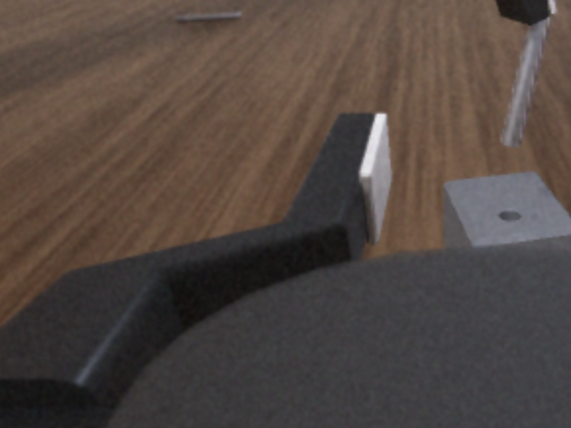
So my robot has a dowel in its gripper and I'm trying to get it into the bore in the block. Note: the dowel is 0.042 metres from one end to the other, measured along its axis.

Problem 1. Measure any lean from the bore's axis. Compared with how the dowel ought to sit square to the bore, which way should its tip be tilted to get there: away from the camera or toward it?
Away from the camera
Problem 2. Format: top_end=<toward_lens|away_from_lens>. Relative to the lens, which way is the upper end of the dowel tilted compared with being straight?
top_end=away_from_lens
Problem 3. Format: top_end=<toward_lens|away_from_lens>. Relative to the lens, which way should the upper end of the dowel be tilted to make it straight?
top_end=toward_lens
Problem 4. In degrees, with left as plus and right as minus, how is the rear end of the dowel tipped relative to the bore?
-12°
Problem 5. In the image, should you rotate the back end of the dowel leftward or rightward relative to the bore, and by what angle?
Leftward, 12°
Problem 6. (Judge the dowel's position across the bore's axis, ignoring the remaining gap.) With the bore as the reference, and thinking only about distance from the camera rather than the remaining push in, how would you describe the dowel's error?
Closer to the camera than the target
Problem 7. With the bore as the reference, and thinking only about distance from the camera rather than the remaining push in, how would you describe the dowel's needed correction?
Further from the camera
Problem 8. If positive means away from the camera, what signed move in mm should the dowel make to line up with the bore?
+1 mm
